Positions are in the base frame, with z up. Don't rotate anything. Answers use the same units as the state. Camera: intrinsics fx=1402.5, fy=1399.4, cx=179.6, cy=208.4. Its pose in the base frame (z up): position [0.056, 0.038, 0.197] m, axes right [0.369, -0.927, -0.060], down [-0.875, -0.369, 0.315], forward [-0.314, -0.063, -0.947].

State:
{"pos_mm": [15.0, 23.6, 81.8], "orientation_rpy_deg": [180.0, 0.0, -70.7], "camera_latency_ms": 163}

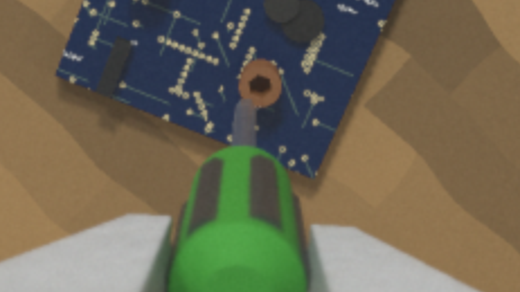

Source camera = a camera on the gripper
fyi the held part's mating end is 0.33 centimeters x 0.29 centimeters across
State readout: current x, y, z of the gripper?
[15.0, 23.6, 81.8]

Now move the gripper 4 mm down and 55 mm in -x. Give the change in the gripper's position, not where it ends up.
[-55.0, 0.0, -4.0]

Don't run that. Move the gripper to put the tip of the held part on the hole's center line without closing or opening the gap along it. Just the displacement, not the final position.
[1.4, -1.9, 0.0]

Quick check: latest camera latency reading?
163 ms
